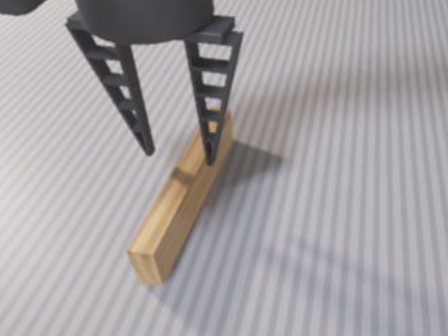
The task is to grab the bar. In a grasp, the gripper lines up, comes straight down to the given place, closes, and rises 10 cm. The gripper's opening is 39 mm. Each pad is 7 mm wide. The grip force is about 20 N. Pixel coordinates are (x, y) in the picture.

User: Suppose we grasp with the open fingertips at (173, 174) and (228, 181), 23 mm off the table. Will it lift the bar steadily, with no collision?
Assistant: Yes.
